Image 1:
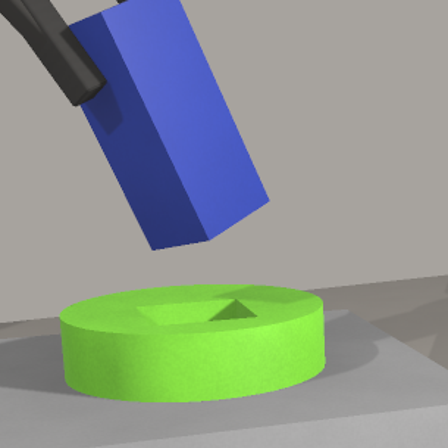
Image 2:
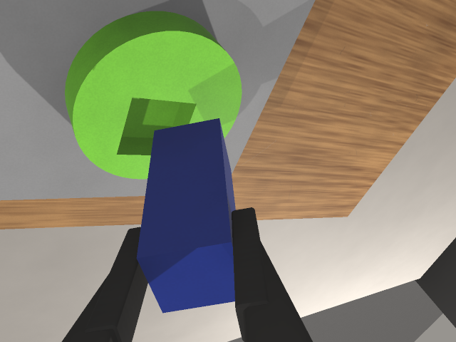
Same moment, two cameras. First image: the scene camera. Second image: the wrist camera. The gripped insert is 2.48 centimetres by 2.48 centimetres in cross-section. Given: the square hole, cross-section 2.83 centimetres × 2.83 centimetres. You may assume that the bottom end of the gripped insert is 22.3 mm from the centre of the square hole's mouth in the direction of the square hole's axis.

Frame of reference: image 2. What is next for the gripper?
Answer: Tilt the gripped insert's tail end 17° right and 14° away from the camera, pivoting on its tip. Roll it 31° clockwise, as seen from its tail end. Shift the gripped insert 9 mm left. Then push it straight in.
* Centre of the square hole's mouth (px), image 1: [195, 311]
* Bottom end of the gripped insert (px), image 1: [211, 225]
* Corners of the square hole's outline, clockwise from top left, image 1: [135, 306], [235, 298], [258, 316], [150, 326]
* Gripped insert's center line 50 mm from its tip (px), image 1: [128, 51]
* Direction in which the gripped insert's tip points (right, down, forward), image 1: [0.36, 0.86, 0.36]
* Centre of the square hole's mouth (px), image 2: [156, 129]
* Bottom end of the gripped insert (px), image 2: [194, 151]
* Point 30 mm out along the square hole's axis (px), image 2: [180, 176]
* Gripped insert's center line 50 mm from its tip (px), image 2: [194, 248]
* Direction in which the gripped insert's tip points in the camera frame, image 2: [-0.06, -0.61, 0.79]
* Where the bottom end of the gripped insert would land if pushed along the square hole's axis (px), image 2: [175, 118]
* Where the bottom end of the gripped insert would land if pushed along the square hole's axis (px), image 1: [215, 305]
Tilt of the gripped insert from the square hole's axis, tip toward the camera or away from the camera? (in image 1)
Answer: Away
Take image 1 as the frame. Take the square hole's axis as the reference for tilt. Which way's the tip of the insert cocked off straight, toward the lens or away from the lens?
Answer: Away
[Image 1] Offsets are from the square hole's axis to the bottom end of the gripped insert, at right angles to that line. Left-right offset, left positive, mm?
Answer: -6 mm
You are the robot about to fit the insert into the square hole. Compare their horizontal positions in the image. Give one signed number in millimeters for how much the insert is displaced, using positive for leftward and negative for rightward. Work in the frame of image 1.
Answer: -6 mm
